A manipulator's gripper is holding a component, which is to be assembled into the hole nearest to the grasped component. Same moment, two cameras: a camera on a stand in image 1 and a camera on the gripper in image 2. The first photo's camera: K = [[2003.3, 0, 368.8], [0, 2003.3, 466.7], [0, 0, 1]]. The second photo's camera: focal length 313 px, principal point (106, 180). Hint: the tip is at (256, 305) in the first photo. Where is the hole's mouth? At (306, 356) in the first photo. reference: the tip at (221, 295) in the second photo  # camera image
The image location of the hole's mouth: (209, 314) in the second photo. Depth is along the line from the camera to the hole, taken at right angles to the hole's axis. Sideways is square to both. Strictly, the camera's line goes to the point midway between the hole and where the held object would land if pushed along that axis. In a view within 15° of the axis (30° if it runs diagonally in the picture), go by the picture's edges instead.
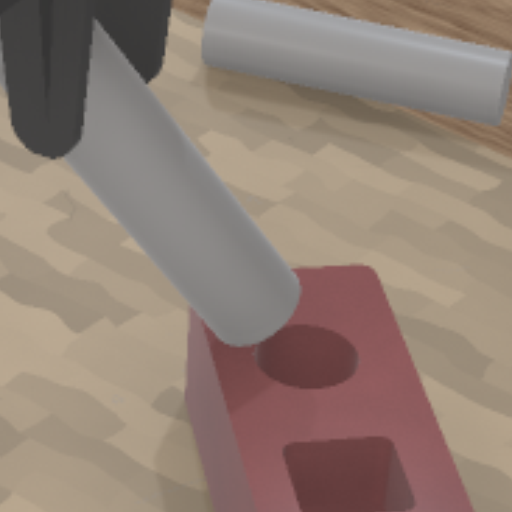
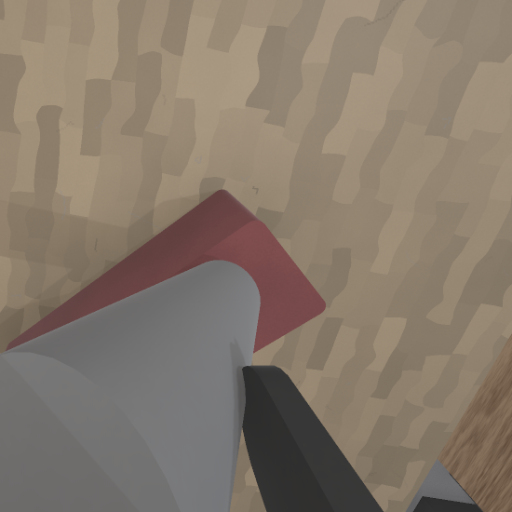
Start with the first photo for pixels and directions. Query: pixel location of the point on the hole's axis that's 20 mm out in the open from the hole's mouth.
(313, 285)
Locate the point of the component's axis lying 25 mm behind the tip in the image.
(201, 239)
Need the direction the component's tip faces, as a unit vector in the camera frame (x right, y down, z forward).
[0.44, 0.53, 0.72]
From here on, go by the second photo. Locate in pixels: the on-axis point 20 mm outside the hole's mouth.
(227, 358)
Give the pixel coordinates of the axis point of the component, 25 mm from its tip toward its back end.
(208, 312)
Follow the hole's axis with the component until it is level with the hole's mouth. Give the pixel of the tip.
(214, 281)
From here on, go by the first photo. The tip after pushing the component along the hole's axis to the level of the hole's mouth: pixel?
(254, 334)
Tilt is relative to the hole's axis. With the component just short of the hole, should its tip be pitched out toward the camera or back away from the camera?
Out toward the camera
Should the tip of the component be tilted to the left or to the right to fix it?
The tip should be tilted to the left.
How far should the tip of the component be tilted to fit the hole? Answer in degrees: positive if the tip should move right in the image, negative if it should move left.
-31°
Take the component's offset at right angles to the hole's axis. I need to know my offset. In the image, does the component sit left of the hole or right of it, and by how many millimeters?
Left of it, 13 mm
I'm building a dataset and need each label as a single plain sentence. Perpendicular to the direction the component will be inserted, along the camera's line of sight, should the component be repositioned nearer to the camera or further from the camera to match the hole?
It should be repositioned nearer to the camera.
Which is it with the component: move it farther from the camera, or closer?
Move it closer to the camera, 7 mm.
